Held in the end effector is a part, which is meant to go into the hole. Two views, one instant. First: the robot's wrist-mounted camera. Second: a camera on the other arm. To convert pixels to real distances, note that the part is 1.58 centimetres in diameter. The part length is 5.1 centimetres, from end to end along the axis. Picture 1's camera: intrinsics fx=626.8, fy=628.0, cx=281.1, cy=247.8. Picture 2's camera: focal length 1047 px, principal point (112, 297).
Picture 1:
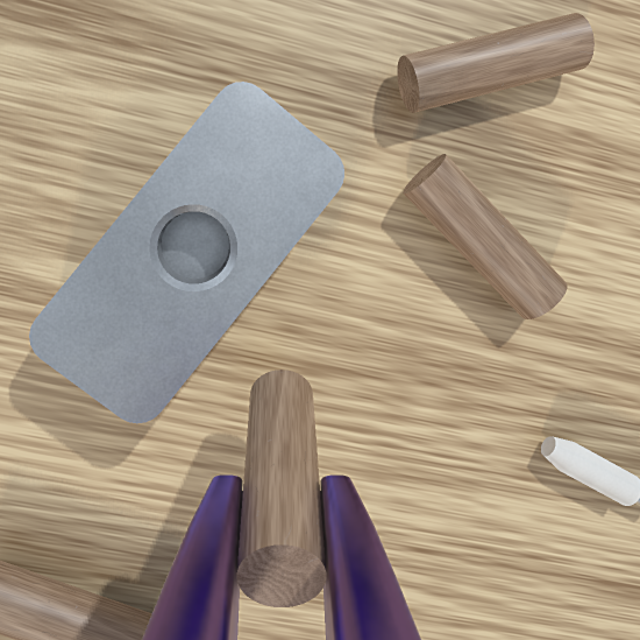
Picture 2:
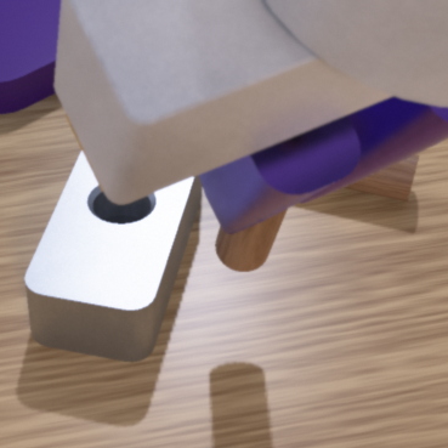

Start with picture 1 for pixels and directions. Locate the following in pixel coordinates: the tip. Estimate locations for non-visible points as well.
(281, 396)

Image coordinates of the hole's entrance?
(193, 248)

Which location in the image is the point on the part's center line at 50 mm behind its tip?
(281, 573)

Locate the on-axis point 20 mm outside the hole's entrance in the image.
(191, 253)

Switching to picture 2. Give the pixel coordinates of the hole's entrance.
(121, 200)

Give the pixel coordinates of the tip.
(242, 247)

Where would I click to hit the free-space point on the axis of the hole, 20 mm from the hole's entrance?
(121, 149)

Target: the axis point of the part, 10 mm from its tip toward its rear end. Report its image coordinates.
(247, 232)

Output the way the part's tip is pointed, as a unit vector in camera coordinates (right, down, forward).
[-0.03, 0.38, 0.92]

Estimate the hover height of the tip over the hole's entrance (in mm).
3 mm

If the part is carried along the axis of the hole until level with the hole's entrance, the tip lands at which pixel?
(241, 254)

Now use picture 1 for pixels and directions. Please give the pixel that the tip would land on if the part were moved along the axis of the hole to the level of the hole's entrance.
(280, 392)

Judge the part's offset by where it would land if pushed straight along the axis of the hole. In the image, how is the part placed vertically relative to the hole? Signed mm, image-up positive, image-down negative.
-37 mm

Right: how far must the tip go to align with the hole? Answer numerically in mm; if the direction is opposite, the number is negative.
-21

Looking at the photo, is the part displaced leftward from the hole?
No

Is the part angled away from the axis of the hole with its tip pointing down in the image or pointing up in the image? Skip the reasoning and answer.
up

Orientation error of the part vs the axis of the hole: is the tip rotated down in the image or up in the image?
up

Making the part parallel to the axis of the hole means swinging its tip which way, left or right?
left

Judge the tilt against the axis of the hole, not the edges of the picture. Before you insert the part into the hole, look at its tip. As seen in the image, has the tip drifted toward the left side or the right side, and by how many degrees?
The right side, 6 degrees

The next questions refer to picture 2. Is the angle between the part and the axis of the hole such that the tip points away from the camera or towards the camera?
away

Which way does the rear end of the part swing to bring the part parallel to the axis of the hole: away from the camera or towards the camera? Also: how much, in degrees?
away, 21 deg

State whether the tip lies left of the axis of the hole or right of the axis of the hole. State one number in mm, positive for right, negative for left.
36
